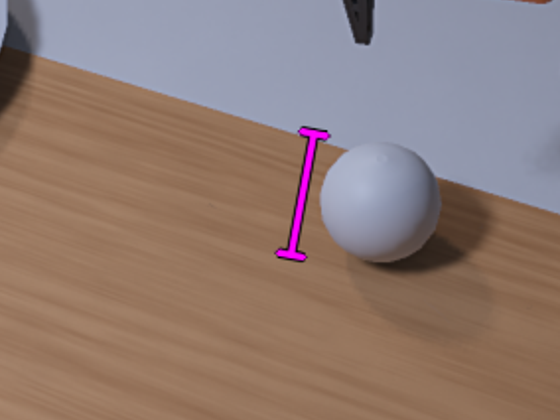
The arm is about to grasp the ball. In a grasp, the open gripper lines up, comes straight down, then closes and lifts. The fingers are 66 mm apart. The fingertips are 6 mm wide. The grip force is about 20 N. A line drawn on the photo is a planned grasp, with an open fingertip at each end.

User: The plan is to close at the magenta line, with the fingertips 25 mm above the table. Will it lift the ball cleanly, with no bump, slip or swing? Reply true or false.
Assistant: false
